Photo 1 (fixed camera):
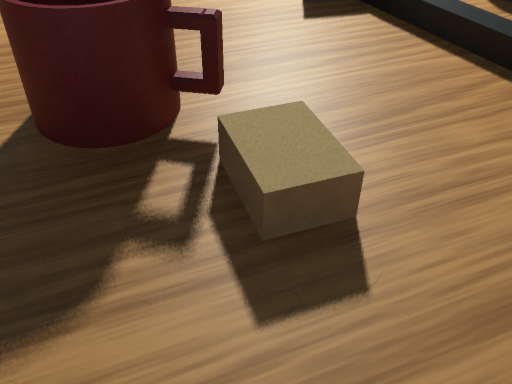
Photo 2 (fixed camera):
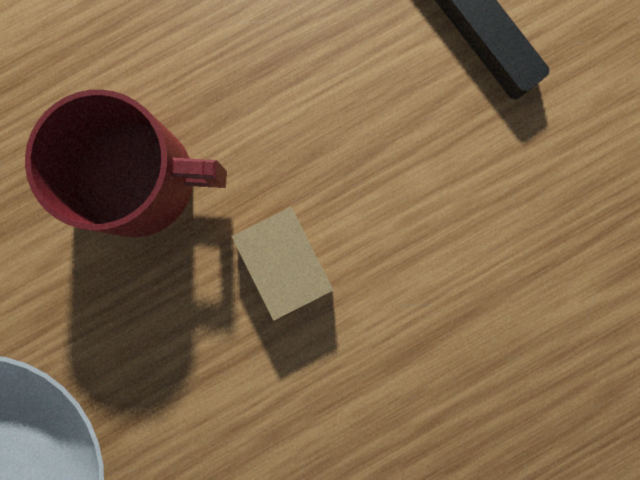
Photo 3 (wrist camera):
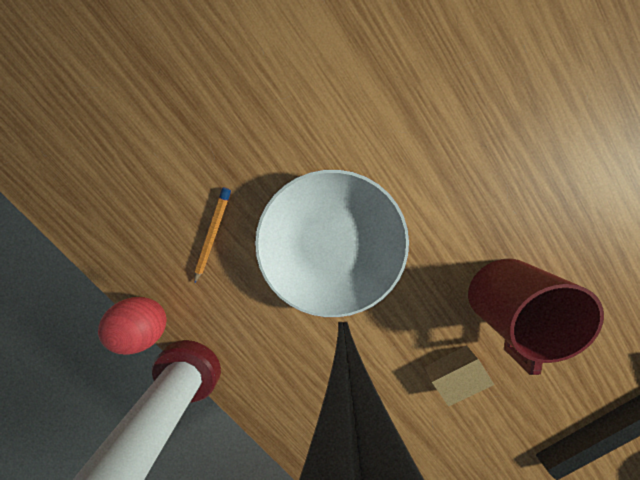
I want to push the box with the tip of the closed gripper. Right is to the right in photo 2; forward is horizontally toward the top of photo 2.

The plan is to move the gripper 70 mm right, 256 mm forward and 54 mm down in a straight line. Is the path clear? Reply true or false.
true
